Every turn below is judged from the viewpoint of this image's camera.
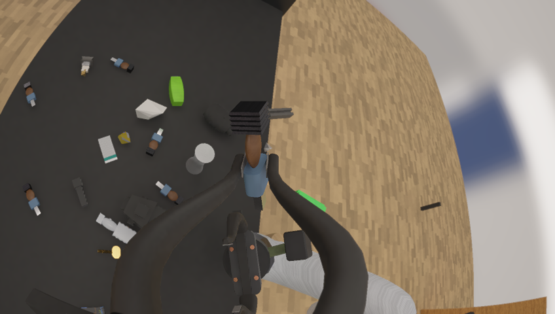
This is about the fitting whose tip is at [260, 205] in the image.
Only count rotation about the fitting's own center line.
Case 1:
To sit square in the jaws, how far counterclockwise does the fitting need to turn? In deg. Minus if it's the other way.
11

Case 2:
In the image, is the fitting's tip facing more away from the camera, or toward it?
away
